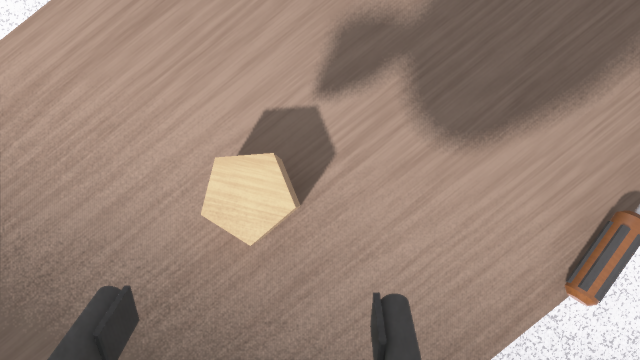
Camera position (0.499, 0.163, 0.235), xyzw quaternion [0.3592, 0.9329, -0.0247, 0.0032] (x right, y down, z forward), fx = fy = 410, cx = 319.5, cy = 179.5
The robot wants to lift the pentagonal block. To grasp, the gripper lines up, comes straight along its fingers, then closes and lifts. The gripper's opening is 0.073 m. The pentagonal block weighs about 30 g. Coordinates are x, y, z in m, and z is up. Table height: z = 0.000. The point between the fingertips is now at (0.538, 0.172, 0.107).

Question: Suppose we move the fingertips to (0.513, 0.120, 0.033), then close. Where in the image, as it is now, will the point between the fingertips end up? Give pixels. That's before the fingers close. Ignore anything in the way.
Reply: (249, 153)

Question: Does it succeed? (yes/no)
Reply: yes

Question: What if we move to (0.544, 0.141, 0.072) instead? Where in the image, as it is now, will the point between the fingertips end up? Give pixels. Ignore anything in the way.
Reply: (206, 233)

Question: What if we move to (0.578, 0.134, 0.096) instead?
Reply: (98, 289)

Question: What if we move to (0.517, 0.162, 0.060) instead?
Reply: (294, 223)
